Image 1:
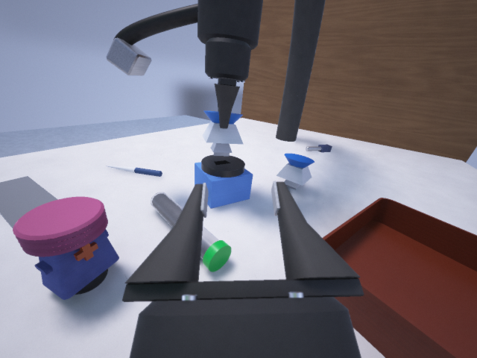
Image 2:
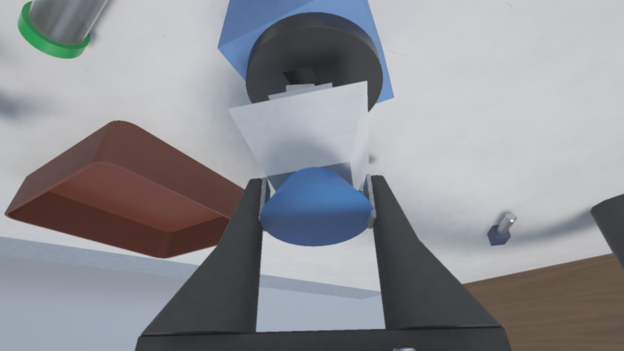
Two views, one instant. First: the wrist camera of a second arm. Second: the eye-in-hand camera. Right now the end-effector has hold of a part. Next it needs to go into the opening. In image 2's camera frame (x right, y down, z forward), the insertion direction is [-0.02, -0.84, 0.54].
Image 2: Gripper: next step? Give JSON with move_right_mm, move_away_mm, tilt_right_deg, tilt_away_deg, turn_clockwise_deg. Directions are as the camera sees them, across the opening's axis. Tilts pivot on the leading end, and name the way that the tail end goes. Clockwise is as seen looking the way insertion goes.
{"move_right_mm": 1.0, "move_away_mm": 2.1, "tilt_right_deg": -5, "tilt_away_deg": -1, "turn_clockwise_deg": -15}
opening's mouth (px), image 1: [221, 162]
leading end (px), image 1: [220, 154]
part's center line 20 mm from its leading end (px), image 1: [221, 140]
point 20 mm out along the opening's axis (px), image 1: [222, 148]
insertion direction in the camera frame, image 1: [-0.10, 0.89, 0.44]
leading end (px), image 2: [304, 101]
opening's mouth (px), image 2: [307, 86]
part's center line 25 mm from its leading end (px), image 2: [310, 149]
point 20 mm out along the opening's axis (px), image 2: [307, 120]
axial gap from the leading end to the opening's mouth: 1.1 cm
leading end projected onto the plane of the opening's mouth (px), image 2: [304, 82]
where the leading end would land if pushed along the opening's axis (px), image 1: [220, 162]
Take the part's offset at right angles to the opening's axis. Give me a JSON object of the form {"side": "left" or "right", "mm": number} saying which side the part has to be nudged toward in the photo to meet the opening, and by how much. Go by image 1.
{"side": "right", "mm": 2}
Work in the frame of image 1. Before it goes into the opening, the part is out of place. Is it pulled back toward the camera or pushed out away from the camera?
Pulled back
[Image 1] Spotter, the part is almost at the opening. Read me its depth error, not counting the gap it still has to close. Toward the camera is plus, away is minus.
+1 mm
